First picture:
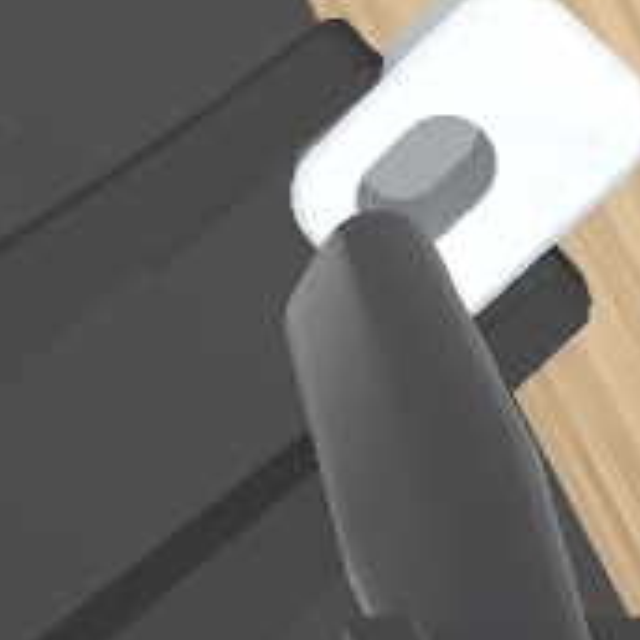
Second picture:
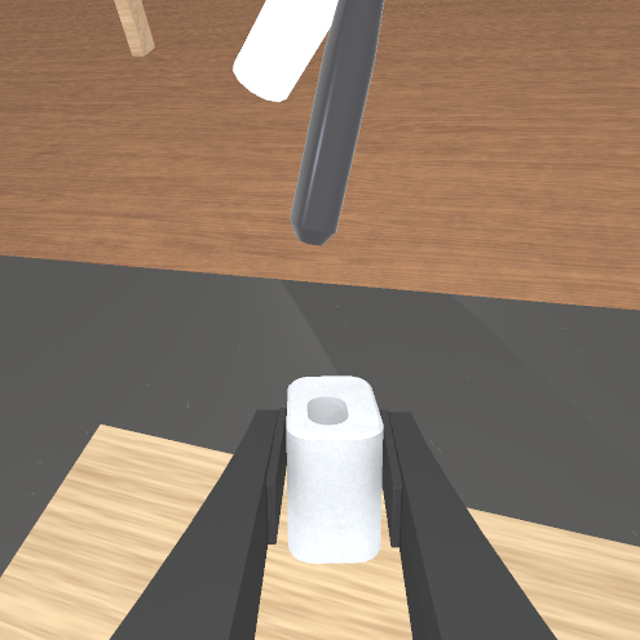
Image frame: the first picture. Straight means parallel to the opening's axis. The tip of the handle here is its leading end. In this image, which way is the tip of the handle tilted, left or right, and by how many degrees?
Left, 8 degrees
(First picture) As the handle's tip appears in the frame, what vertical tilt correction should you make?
Tip tilted down
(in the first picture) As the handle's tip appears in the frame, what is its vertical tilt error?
Tip tilted up
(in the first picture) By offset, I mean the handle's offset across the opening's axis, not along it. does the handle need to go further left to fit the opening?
no
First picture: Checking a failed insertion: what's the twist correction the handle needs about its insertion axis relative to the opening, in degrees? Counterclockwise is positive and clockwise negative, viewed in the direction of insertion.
-16°
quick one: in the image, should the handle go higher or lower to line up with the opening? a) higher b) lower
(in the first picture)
a
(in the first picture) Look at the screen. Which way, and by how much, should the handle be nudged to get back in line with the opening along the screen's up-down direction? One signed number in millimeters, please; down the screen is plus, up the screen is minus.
-1 mm
